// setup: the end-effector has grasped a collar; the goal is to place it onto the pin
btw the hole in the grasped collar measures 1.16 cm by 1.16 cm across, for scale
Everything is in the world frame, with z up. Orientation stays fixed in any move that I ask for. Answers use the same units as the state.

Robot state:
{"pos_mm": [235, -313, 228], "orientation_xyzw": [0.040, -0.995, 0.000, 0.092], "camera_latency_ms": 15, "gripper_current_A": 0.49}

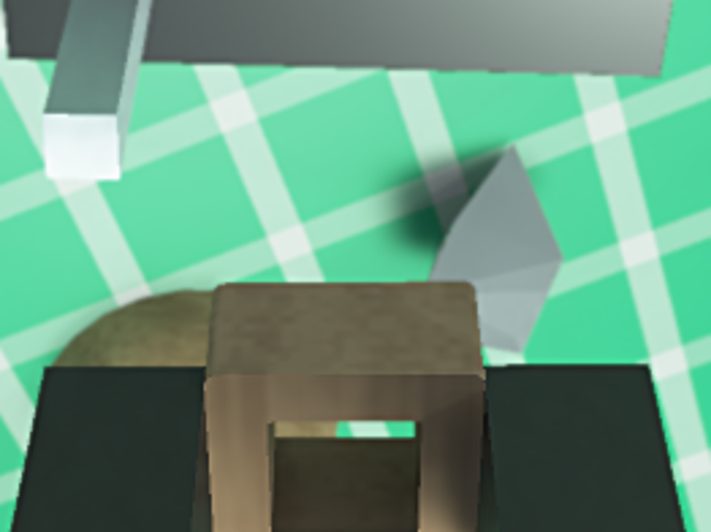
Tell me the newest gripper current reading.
0.49 A
